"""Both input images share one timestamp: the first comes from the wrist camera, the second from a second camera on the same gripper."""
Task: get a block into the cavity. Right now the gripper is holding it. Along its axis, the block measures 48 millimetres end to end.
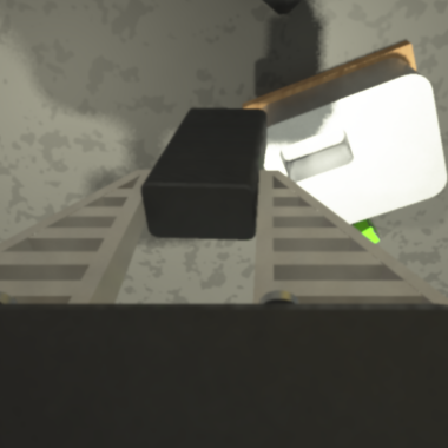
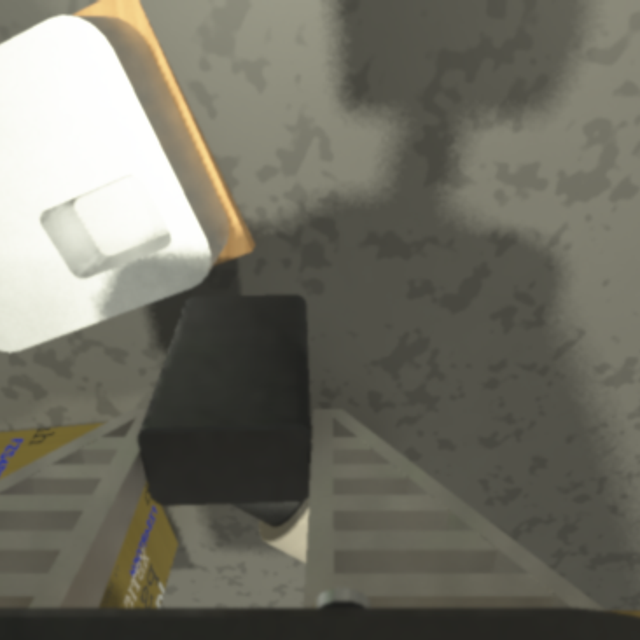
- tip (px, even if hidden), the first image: (228, 129)
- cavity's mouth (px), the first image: (316, 156)
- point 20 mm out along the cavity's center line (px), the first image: (325, 184)
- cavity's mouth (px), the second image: (105, 229)
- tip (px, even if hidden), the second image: (248, 327)
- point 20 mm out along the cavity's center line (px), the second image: (67, 260)
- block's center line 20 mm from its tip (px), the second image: (241, 375)
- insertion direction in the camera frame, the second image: [0.05, -0.56, 0.83]
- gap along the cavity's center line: 11.8 mm
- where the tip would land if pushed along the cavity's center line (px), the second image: (256, 306)
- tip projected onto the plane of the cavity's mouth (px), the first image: (229, 115)

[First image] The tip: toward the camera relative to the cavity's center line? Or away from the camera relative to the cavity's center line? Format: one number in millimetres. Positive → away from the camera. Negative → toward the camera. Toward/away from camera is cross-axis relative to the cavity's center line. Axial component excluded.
-21.5

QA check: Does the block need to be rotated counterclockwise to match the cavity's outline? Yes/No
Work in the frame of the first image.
Yes

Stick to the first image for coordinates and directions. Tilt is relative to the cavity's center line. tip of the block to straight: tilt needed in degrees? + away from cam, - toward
-2°

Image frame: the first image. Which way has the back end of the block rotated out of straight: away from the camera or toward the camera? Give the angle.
Toward the camera, 2°

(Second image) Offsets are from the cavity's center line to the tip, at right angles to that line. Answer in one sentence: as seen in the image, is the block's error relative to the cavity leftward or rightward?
Its error is rightward.

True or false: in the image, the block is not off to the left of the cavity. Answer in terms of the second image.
True

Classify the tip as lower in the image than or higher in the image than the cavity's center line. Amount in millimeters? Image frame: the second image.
lower, 17.4 mm

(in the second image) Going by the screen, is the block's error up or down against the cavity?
The error is down on the screen.
